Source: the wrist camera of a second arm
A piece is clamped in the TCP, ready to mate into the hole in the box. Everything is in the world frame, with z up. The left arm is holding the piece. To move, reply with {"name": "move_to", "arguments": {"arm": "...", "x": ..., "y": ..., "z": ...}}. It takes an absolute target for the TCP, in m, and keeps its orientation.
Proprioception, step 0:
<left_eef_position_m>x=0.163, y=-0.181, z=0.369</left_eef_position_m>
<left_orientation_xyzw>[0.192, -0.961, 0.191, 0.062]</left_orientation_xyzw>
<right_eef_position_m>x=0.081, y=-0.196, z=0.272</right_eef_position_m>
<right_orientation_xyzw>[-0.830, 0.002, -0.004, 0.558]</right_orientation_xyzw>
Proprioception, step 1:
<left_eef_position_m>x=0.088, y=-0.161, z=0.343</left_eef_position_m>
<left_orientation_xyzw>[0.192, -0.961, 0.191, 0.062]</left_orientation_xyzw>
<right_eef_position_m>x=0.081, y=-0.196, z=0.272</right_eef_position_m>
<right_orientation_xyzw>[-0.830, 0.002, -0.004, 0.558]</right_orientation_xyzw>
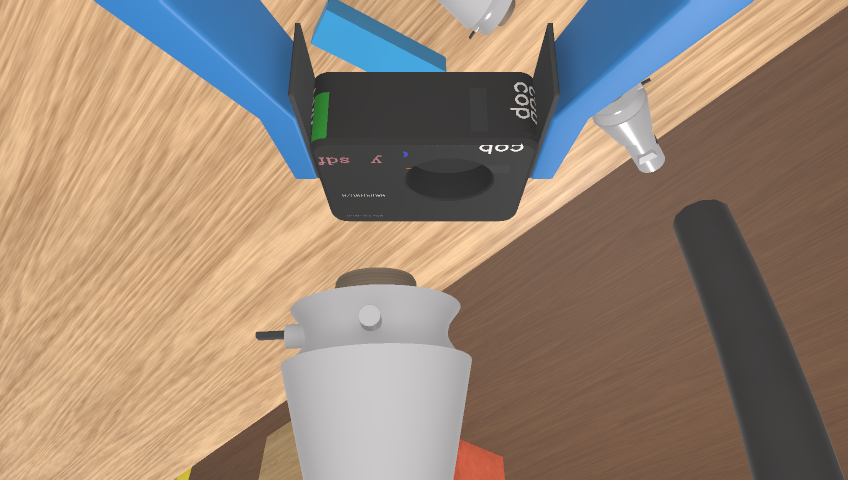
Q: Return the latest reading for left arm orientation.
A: [0.192, -0.961, 0.191, 0.062]

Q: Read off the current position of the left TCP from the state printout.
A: x=0.088, y=-0.161, z=0.343

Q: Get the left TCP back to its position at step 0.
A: {"name": "move_to", "arguments": {"arm": "left", "x": 0.163, "y": -0.181, "z": 0.369}}

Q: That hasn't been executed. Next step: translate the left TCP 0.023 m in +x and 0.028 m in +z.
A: {"name": "move_to", "arguments": {"arm": "left", "x": 0.111, "y": -0.161, "z": 0.371}}
